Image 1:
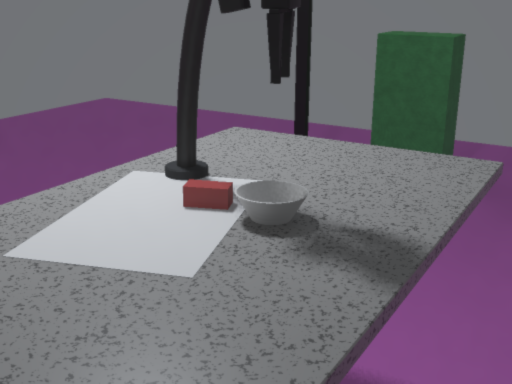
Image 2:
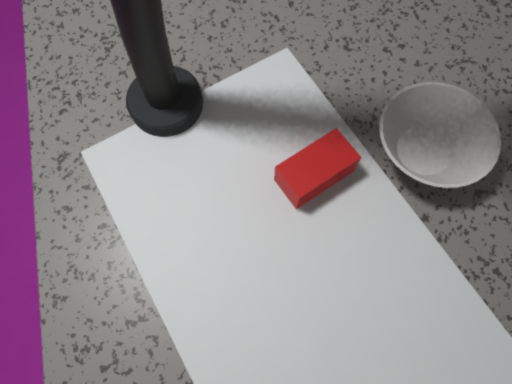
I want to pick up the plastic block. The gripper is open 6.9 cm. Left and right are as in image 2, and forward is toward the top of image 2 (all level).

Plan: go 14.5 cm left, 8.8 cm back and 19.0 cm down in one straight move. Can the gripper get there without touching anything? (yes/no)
yes
